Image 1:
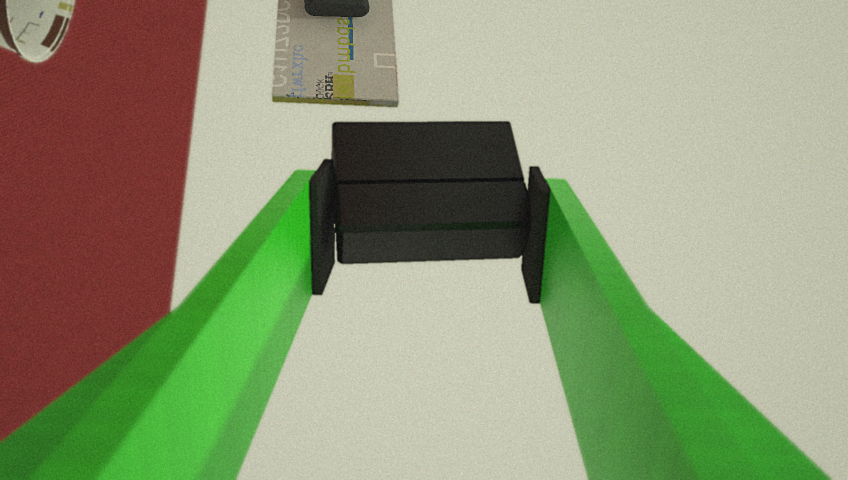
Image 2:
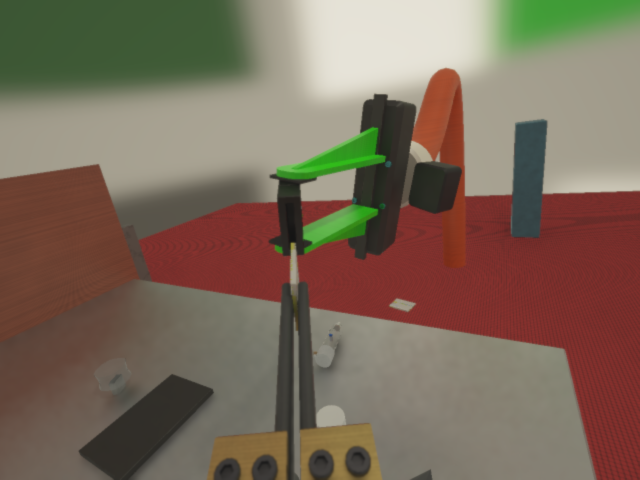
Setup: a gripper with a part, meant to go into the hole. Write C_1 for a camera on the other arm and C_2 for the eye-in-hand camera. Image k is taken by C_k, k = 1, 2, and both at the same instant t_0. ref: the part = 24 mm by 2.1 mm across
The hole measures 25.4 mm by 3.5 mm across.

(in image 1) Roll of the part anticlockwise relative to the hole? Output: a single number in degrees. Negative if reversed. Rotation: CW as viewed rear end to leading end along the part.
1

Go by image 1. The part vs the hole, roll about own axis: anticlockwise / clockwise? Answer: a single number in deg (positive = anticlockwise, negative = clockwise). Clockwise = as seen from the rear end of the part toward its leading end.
1

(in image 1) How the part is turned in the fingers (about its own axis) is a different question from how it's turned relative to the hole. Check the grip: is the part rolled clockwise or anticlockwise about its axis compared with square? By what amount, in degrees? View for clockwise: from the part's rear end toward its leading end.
0°

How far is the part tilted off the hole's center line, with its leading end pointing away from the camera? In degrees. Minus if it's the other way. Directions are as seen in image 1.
0

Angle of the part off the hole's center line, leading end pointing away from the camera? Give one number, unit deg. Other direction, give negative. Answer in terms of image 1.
0

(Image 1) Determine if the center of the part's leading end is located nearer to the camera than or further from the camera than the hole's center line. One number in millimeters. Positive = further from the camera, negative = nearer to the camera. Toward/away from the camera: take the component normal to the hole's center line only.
-2.9
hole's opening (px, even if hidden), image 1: (419, 140)
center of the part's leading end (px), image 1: (336, 101)
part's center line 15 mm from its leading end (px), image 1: (335, 48)
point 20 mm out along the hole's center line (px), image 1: (408, 66)
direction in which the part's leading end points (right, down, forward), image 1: [0.07, 0.83, -0.56]
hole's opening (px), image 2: (291, 227)
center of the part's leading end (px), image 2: (295, 264)
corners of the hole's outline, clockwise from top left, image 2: (285, 204), (293, 203), (296, 249), (289, 250)
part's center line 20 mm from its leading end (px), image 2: (295, 289)
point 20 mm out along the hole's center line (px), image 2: (291, 250)
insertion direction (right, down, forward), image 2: [-0.06, -0.50, 0.86]
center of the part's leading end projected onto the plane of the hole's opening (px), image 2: (295, 254)
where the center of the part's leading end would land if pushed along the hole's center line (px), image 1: (338, 137)

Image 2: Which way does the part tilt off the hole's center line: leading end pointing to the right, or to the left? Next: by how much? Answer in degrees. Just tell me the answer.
0°

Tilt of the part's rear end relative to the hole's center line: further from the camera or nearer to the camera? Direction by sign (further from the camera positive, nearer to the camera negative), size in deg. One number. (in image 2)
-3

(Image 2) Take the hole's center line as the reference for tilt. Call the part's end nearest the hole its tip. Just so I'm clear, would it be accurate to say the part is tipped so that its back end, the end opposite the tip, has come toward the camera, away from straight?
Yes

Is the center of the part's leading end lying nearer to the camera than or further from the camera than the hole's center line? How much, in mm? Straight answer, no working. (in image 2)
further, 15.1 mm

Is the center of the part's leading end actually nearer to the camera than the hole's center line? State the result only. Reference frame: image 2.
no
